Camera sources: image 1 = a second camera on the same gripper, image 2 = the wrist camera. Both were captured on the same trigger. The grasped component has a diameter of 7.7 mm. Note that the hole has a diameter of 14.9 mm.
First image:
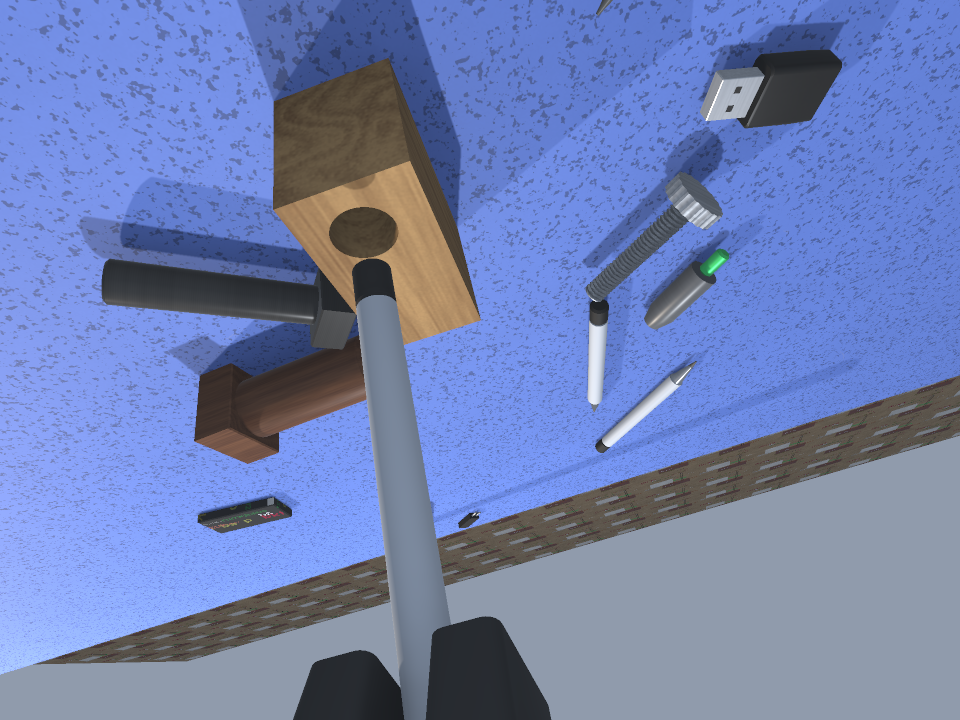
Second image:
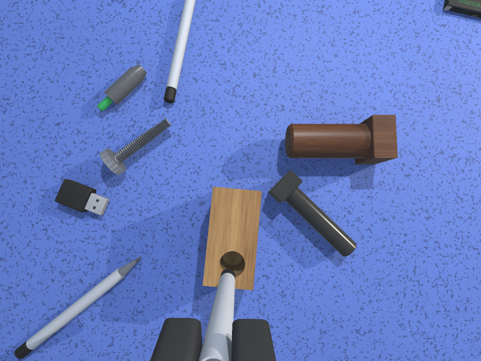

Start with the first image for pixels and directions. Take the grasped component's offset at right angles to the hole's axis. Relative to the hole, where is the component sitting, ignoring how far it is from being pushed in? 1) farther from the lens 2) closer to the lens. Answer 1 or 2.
2
